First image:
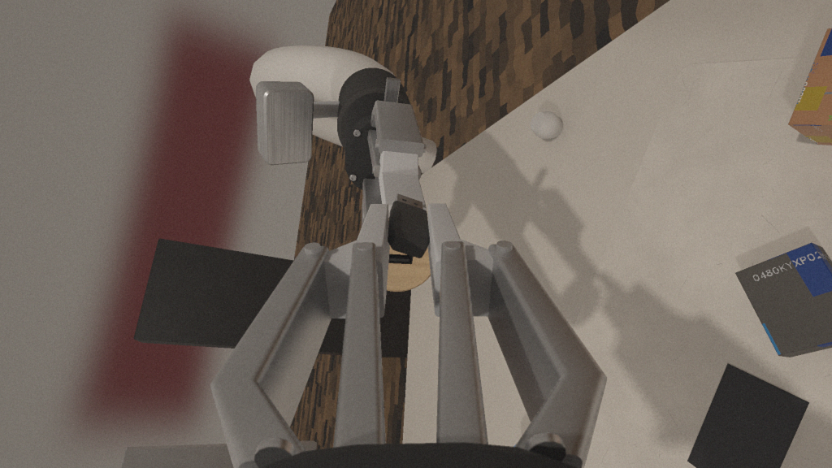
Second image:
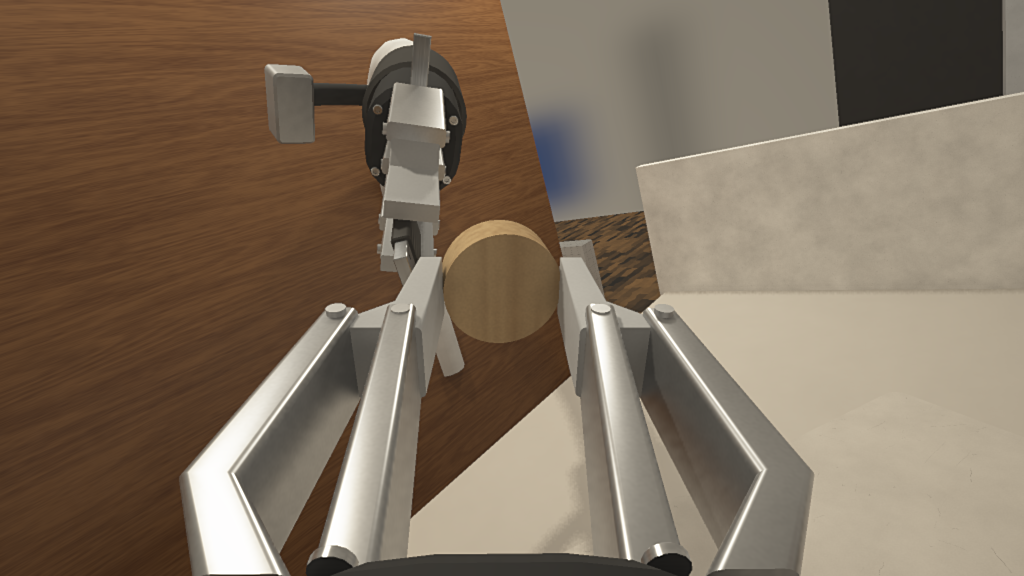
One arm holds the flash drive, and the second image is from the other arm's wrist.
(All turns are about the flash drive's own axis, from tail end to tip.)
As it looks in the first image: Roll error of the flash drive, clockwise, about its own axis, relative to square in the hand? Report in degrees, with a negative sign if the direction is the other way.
20.5

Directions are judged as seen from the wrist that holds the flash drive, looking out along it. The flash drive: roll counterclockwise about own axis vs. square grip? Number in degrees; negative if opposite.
-20.5

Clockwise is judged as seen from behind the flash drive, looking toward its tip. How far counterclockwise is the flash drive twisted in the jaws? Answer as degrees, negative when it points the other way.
-20.5

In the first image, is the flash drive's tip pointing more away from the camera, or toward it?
away
